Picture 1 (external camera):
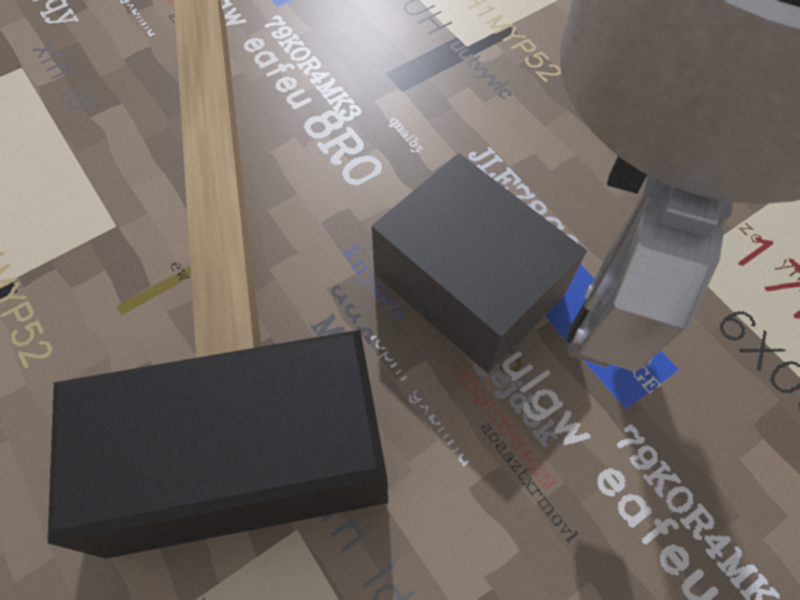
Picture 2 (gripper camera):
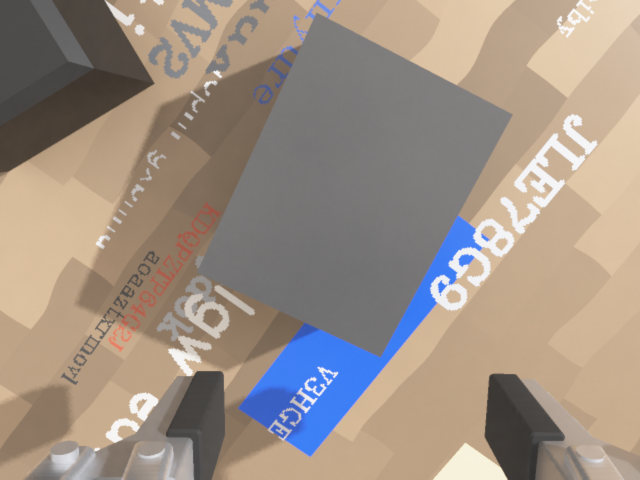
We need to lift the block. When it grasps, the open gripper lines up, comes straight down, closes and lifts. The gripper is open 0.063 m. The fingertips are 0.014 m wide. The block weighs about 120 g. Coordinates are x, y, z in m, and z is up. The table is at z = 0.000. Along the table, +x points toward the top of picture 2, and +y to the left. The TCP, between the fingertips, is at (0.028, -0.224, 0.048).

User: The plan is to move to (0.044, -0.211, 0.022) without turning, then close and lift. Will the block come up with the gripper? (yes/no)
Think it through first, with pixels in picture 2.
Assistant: Open fingertips: (190, 305) and (414, 307)
Their height above the table: 0.022 m
Way in: clear.
The fingers overlap it by 0.017 m from their tips.
They meet a corner or a slope.
That's too steep for friction to hold.
Answer: no

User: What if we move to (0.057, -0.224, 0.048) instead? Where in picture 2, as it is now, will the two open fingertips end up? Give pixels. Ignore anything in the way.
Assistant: (220, 287) and (493, 290)

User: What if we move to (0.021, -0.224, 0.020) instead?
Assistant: (241, 377) and (456, 379)
